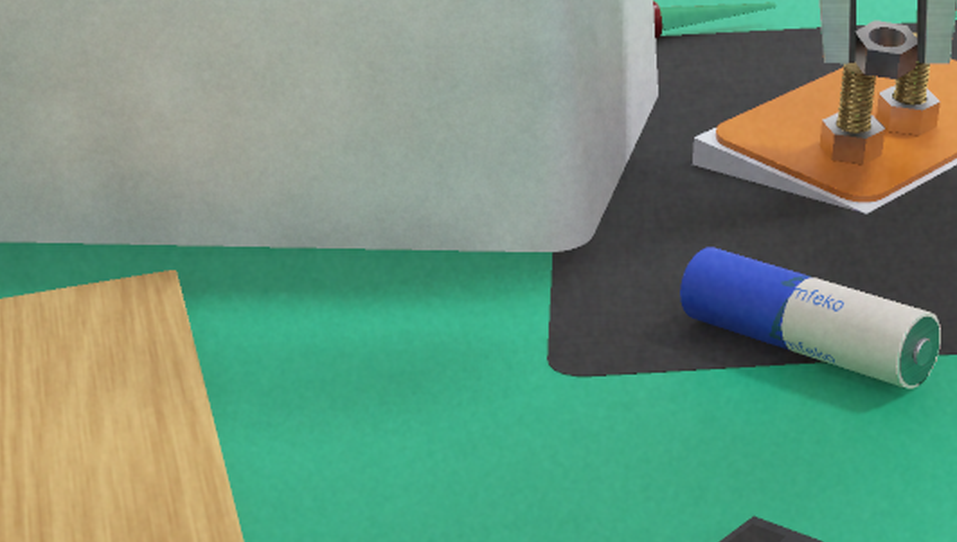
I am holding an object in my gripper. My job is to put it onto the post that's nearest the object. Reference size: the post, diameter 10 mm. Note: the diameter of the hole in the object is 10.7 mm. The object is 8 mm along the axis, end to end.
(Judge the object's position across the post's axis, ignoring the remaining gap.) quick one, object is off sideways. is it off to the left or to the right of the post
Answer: to the right
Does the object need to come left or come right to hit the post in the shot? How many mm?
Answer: Left, 6 mm
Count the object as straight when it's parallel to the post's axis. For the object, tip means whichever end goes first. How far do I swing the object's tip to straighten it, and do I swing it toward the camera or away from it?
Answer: 8°, toward the camera
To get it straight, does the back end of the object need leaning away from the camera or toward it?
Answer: Away from the camera
